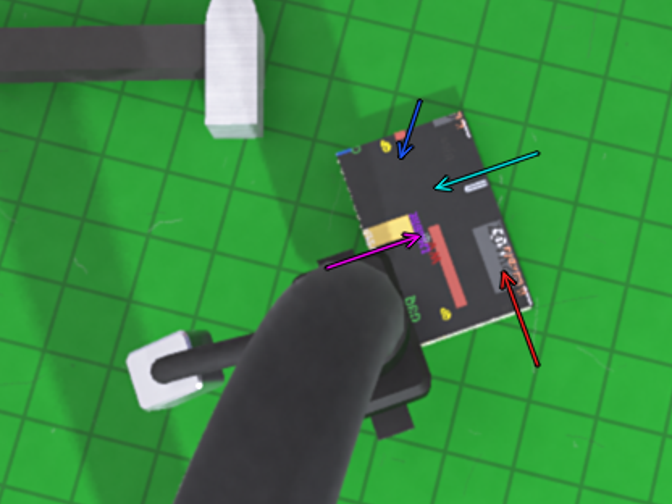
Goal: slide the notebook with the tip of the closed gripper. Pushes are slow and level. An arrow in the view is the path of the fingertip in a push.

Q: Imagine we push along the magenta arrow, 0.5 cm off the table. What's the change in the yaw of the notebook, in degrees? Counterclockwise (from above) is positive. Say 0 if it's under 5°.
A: 0
